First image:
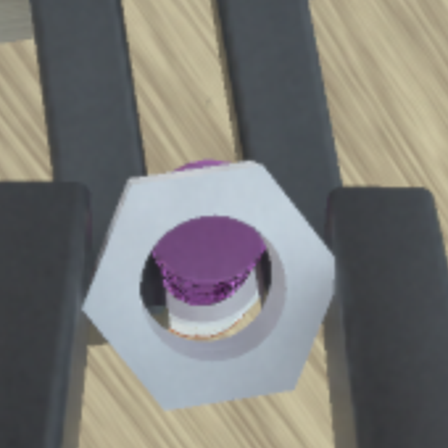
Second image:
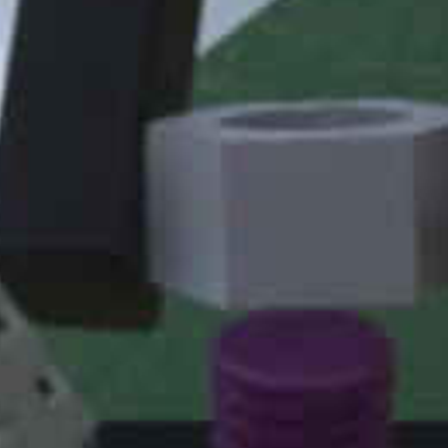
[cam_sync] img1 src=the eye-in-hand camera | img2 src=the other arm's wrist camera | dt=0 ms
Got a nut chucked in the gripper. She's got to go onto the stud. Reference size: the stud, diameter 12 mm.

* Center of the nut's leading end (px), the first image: (204, 274)
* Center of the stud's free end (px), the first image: (207, 221)
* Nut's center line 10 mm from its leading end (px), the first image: (213, 288)
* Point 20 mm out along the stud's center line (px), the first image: (211, 194)
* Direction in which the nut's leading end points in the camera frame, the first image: [-0.08, -0.08, 0.99]
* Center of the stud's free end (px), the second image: (302, 341)
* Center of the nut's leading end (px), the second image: (318, 278)
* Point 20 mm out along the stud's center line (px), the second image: (305, 23)
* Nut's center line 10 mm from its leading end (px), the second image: (314, 121)
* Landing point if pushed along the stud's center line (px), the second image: (318, 309)
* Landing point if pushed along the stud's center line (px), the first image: (204, 275)
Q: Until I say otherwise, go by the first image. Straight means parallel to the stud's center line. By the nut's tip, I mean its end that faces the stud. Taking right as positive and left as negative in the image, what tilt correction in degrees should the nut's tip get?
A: 4°
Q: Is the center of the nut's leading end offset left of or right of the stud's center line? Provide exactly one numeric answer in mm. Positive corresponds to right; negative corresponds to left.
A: -0.3
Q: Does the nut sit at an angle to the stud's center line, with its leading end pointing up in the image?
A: Yes
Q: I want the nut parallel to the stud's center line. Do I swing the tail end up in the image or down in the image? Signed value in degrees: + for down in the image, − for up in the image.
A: -11
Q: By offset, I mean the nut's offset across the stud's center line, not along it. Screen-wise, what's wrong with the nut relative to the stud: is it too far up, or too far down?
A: It's too far down on the screen.
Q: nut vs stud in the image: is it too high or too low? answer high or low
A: low
